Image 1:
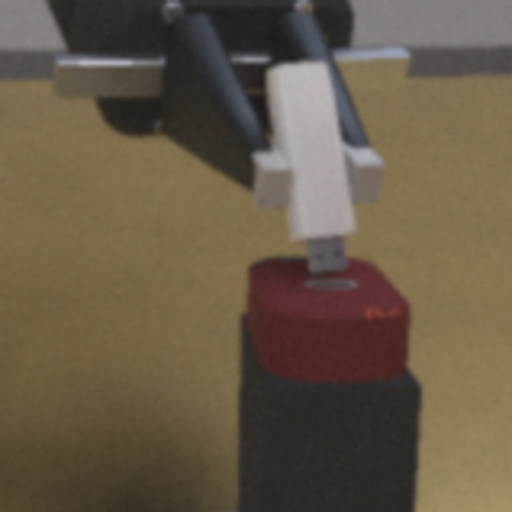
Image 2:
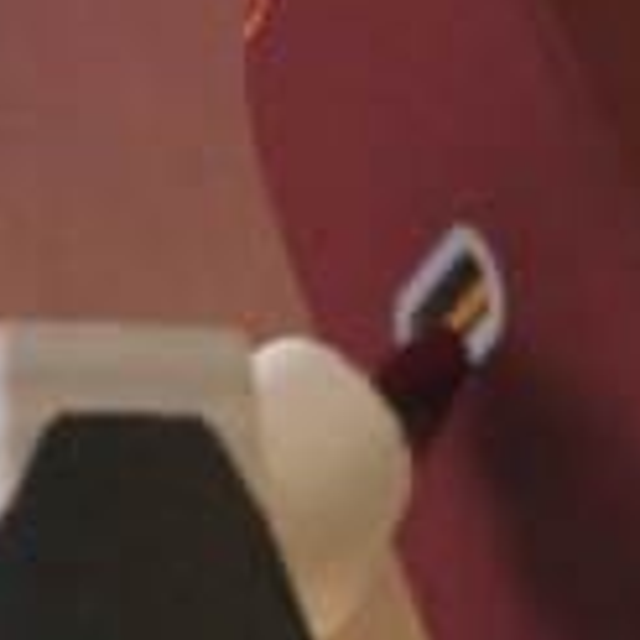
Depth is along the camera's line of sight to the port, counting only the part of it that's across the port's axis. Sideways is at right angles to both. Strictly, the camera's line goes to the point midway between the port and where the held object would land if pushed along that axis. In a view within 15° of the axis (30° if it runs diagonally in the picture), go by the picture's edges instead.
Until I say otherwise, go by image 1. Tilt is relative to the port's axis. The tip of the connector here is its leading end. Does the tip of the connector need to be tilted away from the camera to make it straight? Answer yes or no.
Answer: yes
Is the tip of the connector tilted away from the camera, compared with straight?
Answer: No
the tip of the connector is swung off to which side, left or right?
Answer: right
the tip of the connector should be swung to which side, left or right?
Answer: left
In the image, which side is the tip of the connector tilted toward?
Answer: Right
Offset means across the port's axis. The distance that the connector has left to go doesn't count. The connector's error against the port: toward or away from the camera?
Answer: Away
